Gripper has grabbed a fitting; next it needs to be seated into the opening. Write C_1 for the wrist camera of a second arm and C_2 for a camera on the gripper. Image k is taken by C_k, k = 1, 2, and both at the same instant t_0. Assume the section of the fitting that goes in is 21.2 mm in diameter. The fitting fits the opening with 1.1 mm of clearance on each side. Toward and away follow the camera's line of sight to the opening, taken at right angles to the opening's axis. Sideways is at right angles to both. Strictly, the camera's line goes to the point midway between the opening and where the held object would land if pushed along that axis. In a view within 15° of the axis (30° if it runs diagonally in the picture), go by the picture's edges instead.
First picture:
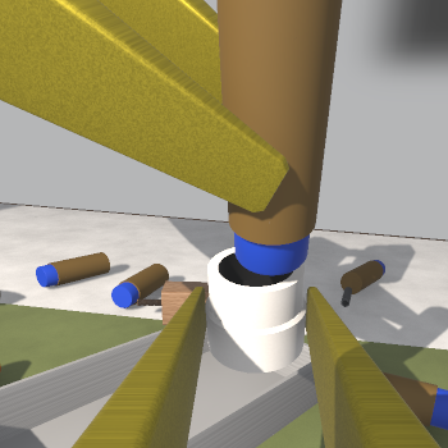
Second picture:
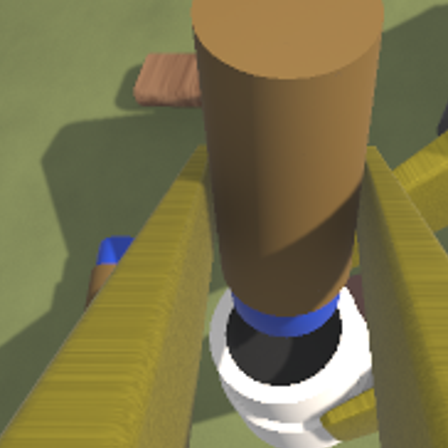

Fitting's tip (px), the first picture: (271, 253)
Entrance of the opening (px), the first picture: (256, 266)
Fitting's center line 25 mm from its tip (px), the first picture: (273, 173)
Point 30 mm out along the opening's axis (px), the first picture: (256, 168)
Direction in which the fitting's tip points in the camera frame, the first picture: [0.00, 0.71, 0.71]
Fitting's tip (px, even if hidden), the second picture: (285, 289)
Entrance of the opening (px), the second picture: (283, 328)
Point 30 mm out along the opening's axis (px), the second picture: (253, 258)
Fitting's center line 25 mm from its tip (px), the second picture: (286, 216)
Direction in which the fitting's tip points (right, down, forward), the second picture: [0.00, 0.59, 0.81]
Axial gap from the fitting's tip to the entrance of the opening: 6 mm
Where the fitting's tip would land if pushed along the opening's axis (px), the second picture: (291, 303)
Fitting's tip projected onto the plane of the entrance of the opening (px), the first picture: (270, 272)
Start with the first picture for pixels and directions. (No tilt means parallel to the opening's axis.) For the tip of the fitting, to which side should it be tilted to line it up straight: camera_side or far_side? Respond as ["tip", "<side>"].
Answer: ["tip", "camera_side"]
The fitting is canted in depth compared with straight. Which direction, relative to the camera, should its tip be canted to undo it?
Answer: Toward the camera
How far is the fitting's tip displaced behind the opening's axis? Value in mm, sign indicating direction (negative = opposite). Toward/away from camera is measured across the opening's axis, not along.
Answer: -3
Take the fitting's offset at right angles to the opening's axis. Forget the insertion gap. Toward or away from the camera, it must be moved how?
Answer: Away from the camera
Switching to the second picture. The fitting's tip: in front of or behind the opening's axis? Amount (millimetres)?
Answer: 4 mm behind
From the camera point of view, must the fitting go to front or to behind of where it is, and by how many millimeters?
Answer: To front, 4 mm
